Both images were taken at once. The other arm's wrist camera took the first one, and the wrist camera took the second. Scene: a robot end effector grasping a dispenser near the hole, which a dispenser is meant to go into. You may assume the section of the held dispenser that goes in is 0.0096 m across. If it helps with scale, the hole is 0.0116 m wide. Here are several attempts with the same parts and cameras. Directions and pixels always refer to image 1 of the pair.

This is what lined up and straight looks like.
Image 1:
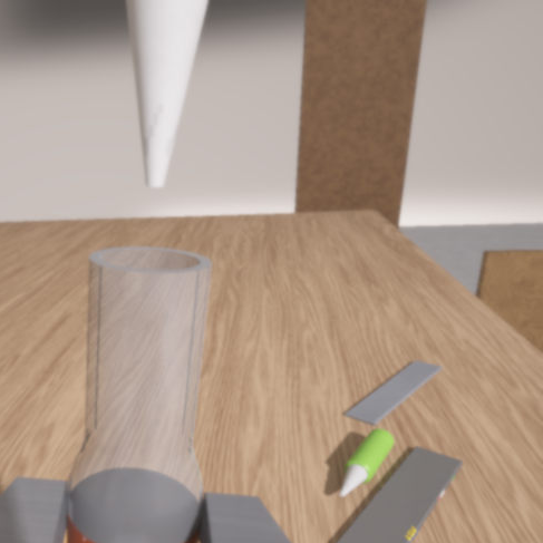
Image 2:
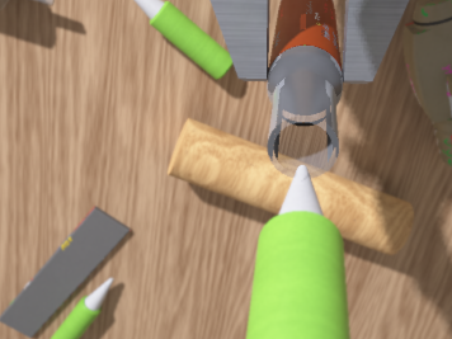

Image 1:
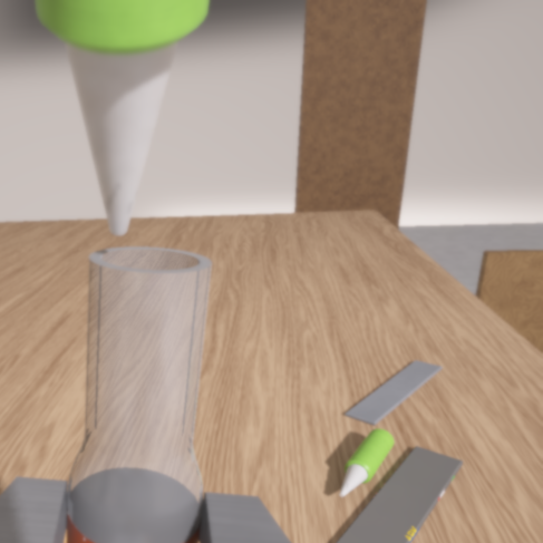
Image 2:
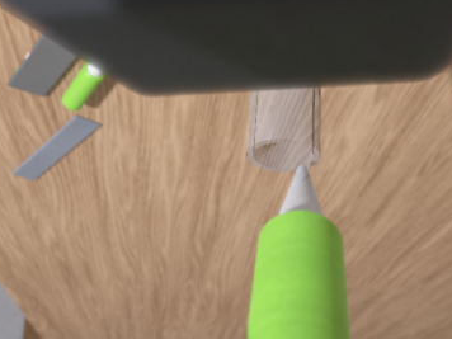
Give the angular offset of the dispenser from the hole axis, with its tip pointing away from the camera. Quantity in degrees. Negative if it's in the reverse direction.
+34
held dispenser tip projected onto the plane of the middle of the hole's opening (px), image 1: [117, 260]

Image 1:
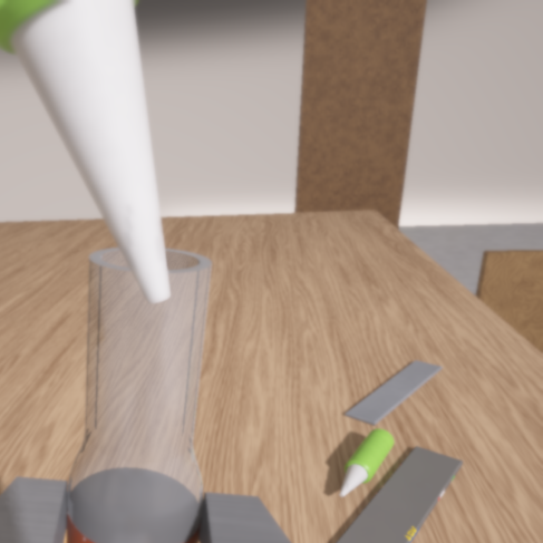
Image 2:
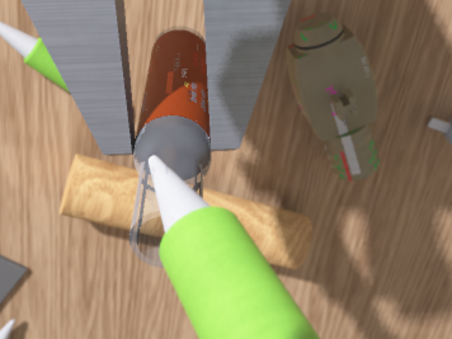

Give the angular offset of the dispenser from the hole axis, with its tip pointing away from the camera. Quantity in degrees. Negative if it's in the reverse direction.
-4
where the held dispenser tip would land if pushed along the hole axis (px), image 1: [158, 304]

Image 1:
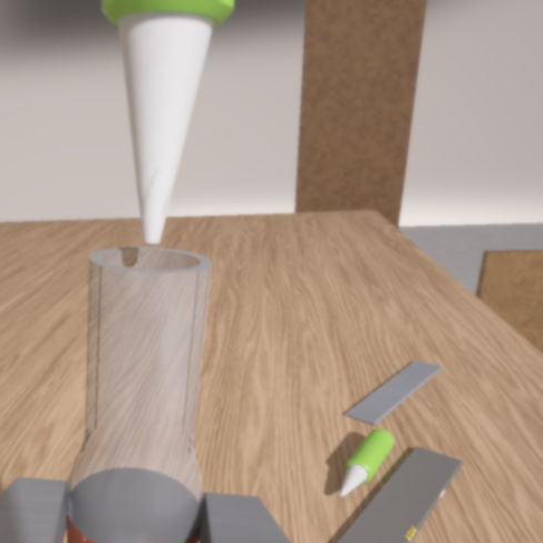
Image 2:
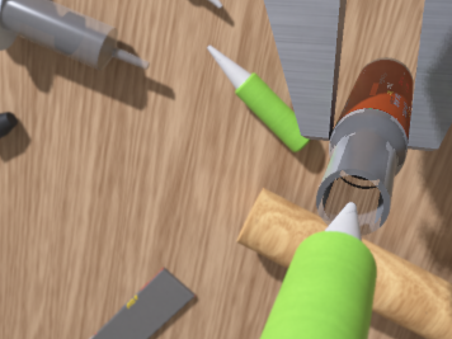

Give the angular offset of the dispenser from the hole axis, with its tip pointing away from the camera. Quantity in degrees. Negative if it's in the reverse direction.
0
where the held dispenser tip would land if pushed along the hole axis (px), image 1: [150, 258]

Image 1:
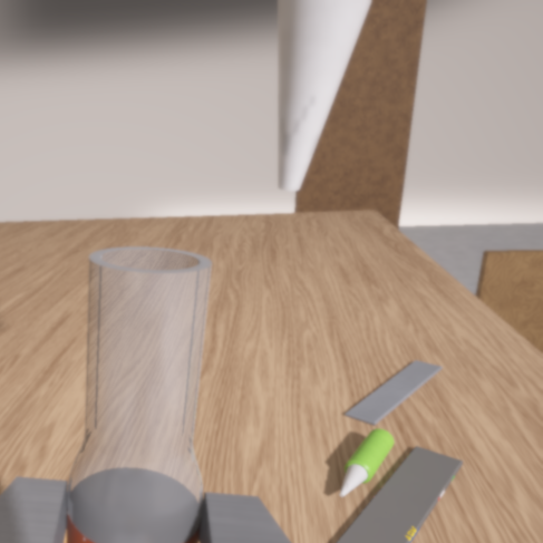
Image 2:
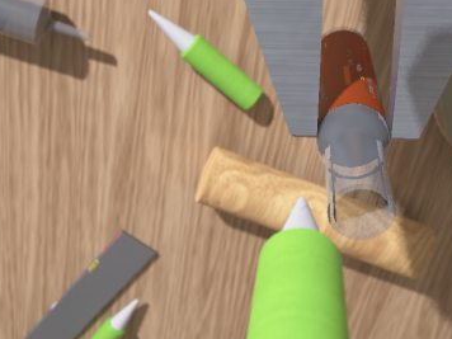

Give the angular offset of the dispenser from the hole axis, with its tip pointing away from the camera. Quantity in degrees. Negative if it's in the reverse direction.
+8
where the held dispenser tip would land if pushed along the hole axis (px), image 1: [274, 281]
